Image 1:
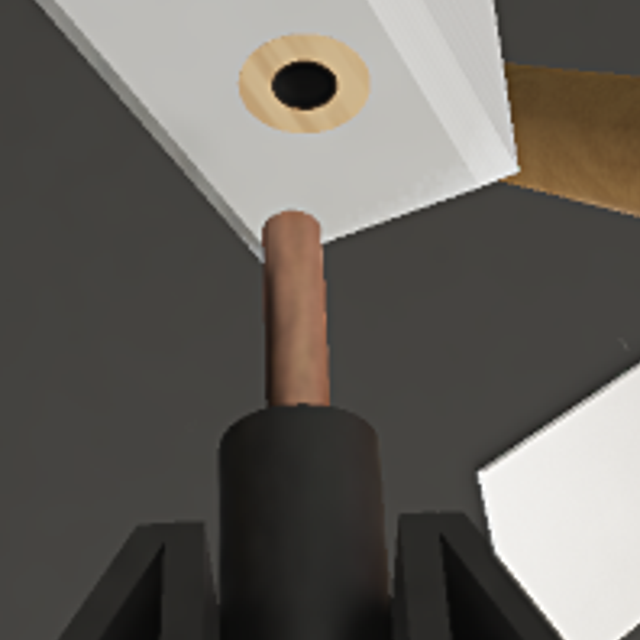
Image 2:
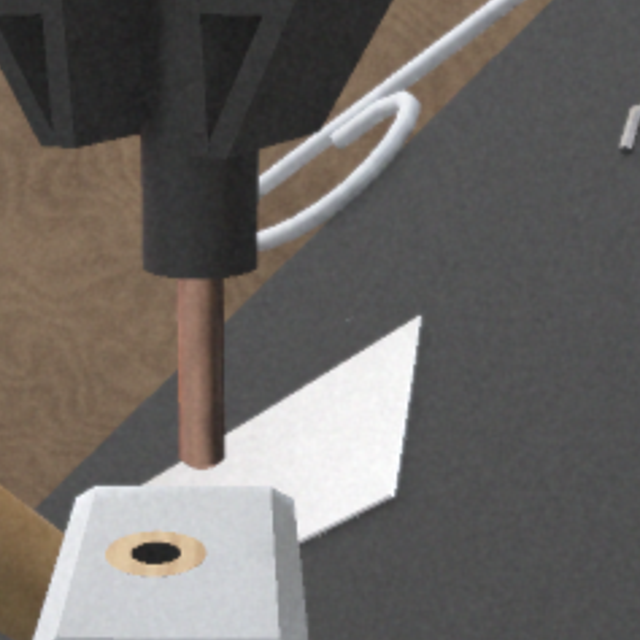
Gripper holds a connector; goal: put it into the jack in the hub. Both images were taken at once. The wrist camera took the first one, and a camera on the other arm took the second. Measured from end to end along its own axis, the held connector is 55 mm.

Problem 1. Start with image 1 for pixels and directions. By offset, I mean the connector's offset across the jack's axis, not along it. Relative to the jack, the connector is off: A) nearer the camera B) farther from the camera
B
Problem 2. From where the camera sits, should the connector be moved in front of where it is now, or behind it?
in front
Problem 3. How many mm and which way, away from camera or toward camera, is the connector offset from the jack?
6.4 mm away from the camera.
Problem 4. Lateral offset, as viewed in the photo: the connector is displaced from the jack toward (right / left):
Left
